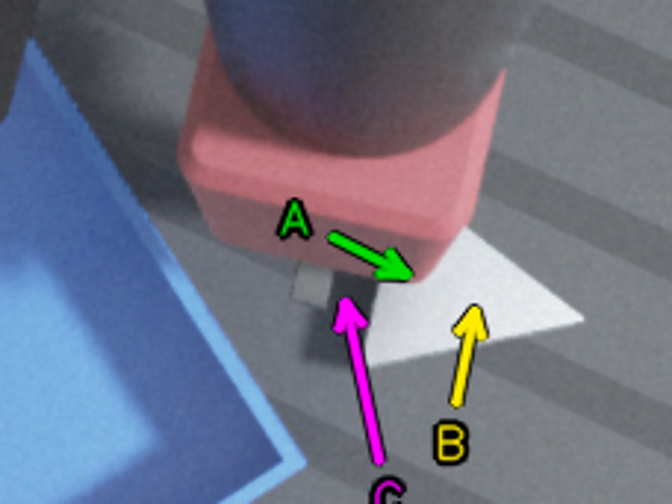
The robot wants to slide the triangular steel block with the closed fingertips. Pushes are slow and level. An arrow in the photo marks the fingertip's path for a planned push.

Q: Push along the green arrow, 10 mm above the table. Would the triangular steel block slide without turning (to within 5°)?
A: Yes.
